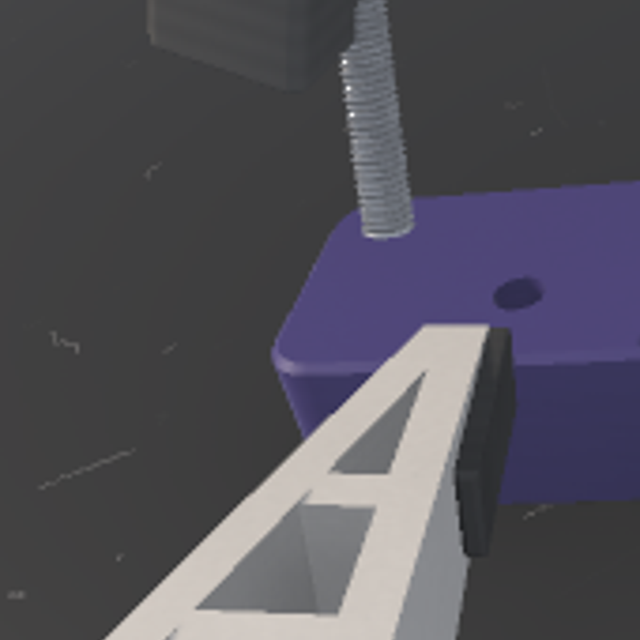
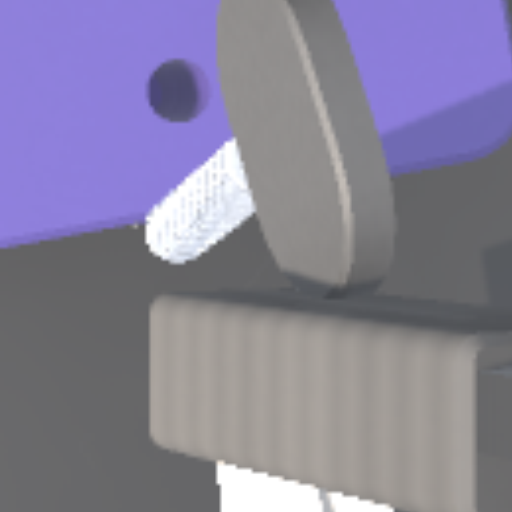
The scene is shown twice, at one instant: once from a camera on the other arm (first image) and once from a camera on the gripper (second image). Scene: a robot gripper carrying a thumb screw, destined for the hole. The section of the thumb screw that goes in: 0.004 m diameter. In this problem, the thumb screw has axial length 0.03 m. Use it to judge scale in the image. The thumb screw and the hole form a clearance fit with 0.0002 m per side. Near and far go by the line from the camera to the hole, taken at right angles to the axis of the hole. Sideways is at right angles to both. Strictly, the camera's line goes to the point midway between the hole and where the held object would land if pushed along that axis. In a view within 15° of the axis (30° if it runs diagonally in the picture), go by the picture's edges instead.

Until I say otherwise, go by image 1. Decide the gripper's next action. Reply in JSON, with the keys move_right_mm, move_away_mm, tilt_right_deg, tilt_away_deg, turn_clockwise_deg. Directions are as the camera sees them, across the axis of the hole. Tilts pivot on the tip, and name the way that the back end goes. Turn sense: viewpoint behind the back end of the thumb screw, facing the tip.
{"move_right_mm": 8.2, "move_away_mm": 5.6, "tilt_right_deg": -9, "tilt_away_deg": -13, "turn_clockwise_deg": 0}
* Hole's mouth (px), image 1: (519, 293)
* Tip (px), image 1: (389, 230)
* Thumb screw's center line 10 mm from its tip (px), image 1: (371, 98)
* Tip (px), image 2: (174, 232)
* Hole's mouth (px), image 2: (178, 91)
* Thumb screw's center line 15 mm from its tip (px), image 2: (246, 173)
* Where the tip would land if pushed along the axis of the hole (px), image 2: (125, 223)
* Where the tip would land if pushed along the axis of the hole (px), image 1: (431, 361)
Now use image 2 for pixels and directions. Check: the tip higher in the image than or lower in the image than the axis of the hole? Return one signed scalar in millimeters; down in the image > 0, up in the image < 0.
9.2
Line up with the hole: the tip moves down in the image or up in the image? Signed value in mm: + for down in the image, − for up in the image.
-9.2
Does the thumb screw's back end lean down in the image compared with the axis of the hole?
No
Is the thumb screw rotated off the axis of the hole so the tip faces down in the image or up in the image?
Down
